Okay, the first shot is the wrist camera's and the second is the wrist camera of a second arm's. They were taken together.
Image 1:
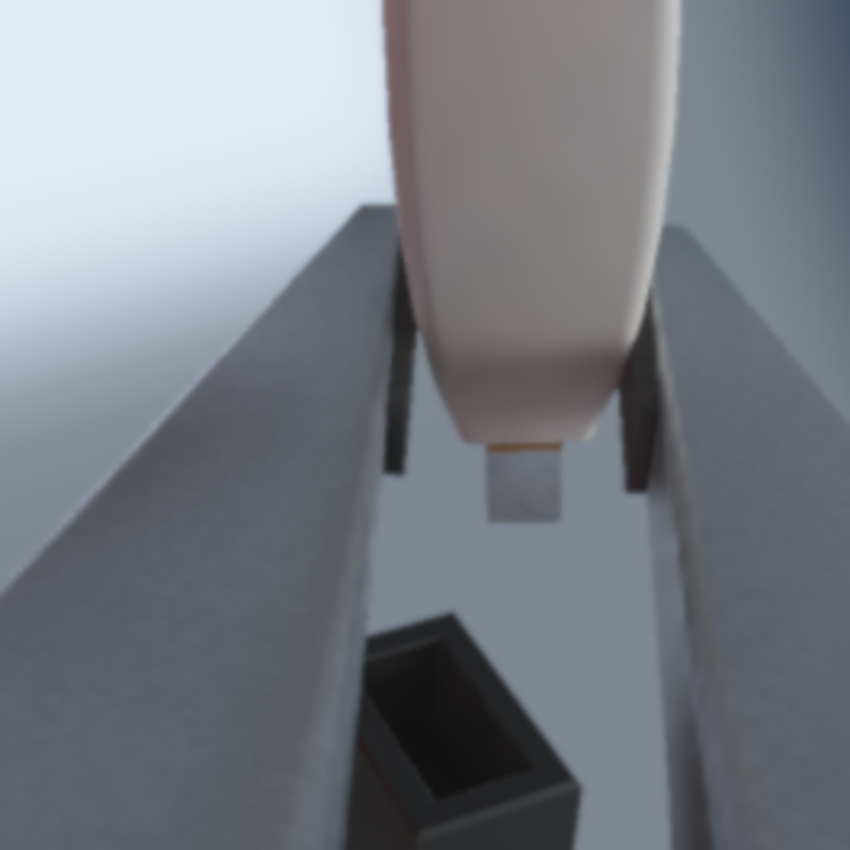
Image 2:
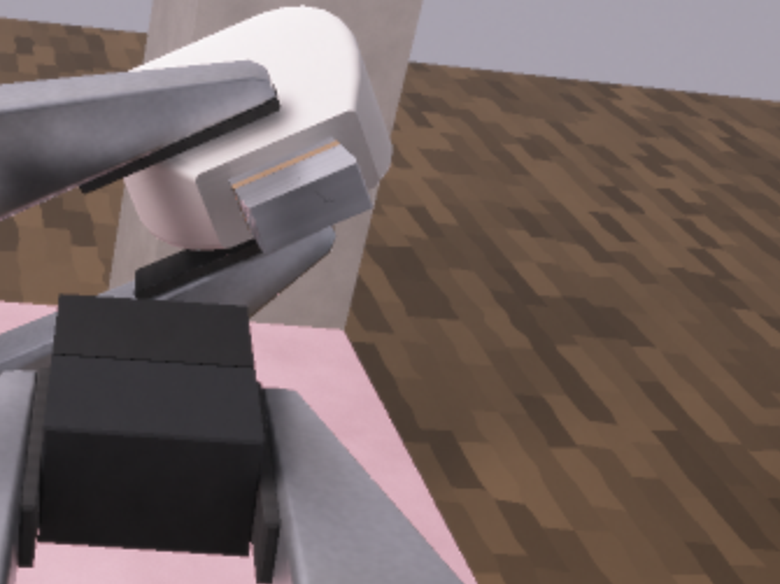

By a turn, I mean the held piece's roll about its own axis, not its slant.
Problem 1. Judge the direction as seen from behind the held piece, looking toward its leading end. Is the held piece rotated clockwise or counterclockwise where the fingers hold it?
Counterclockwise
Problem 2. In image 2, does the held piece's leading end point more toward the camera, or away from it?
Toward
